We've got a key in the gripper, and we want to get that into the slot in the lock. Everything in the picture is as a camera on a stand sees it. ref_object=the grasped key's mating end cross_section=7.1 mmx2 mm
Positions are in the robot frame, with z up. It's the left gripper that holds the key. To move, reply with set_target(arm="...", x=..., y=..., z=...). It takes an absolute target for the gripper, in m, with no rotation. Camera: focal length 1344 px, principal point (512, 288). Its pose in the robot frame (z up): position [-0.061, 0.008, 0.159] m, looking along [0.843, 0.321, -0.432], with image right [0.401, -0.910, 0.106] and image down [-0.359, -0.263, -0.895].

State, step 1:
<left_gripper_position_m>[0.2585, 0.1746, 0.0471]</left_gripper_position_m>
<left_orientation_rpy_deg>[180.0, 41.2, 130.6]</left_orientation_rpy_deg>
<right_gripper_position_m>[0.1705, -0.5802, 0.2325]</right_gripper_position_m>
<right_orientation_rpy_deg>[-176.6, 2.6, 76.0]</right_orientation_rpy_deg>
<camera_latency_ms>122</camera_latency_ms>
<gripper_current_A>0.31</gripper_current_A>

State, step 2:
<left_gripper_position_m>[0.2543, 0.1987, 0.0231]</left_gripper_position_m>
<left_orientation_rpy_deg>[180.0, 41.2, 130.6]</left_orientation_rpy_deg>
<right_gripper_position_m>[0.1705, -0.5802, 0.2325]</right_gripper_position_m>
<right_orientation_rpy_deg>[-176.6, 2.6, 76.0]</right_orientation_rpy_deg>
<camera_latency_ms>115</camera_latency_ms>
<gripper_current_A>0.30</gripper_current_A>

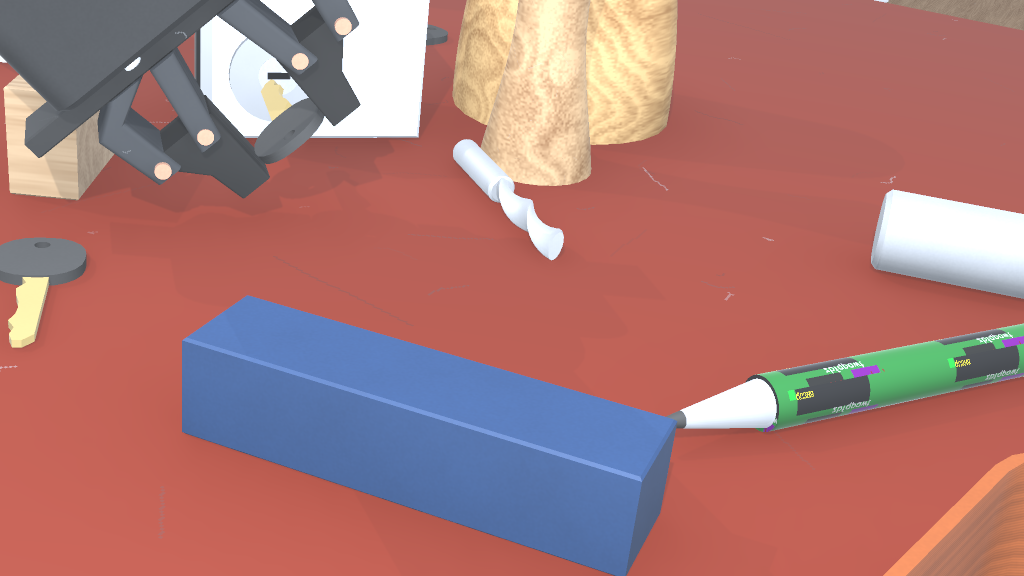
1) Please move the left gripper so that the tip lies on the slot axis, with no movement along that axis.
set_target(arm="left", x=0.2571, y=0.1954, z=0.0222)

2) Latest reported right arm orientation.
[-176.6, 2.6, 76.0]
